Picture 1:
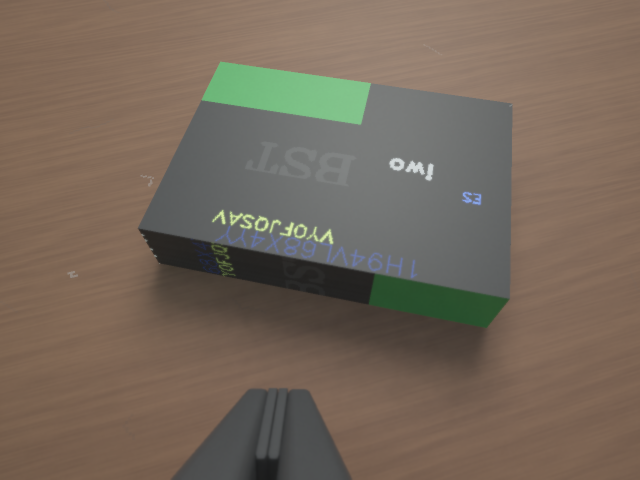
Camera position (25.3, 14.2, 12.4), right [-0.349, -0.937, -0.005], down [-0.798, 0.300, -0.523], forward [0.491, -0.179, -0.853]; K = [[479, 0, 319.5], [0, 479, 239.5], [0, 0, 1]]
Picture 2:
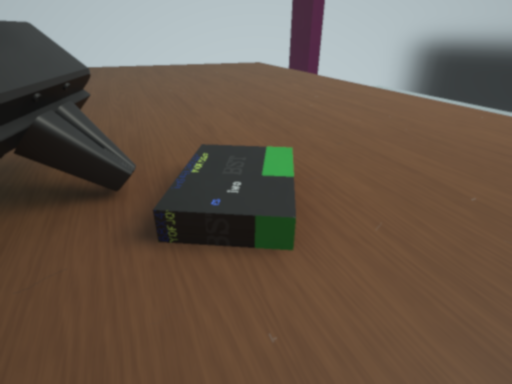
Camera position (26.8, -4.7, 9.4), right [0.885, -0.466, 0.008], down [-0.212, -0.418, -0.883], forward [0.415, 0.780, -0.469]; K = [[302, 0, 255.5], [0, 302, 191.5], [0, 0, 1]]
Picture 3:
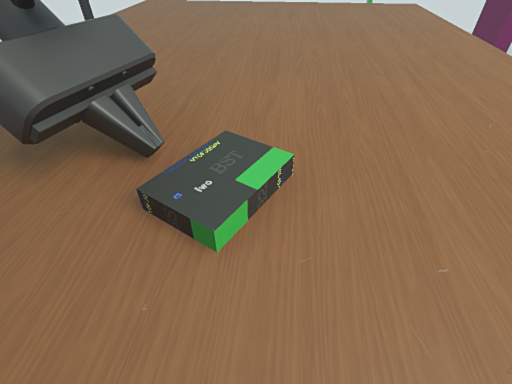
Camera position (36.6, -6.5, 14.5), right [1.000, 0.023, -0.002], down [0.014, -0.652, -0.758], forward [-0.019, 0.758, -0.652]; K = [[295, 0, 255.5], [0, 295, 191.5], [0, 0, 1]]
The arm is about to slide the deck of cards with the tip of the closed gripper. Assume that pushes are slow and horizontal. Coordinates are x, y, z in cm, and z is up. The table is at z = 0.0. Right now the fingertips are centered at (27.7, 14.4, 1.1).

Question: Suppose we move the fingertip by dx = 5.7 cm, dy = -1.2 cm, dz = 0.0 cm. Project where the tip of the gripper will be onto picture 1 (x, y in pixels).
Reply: (256, 208)

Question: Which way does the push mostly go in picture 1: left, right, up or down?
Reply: up

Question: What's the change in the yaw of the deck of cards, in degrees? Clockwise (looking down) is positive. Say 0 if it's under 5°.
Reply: 20

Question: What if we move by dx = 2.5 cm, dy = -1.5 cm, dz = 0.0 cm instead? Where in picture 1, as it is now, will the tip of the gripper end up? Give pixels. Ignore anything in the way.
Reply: (305, 302)

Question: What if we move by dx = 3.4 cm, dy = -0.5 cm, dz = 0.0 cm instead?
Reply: (258, 284)

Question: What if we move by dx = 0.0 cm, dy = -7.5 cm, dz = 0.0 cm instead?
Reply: (559, 311)
